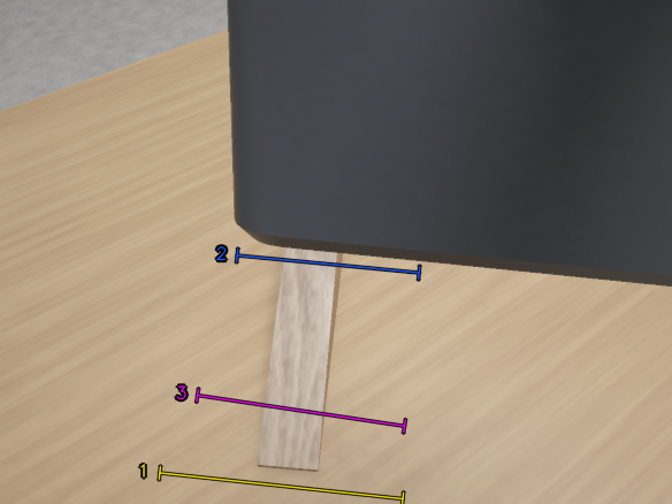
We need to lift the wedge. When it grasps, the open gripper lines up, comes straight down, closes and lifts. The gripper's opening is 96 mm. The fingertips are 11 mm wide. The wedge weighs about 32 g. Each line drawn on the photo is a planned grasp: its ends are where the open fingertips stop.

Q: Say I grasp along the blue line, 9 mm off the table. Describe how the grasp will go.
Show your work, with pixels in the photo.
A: Open fingertips: (237, 255) and (419, 272)
Way in: clear.
The fingers overlap it by 23 mm from their tips.
Width at the pads: 25 mm
Once gripped, the pads press on it head-on.
Weight: about 32 g
Center of mass: (308, 306), 29 mm horizontally from the middle of where it's gripped
The pads can hold that.
Answer: It's held firmly, and lifts cleanly.
